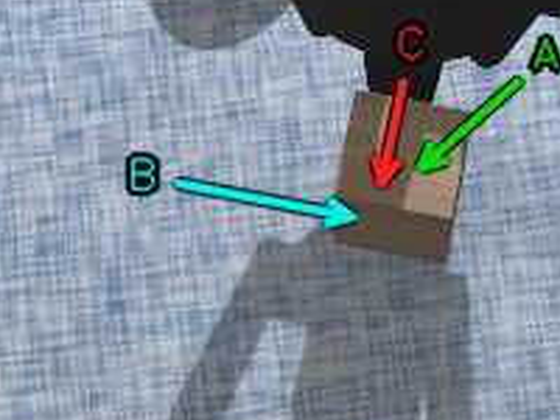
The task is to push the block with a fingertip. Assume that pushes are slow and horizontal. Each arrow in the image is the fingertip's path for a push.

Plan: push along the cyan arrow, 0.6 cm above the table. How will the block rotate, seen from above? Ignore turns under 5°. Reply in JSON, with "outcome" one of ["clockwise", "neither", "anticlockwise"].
{"outcome": "anticlockwise"}

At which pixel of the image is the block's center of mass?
[401, 178]

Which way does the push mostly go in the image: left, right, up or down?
right

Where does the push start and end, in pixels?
From [178, 183] to [351, 216]
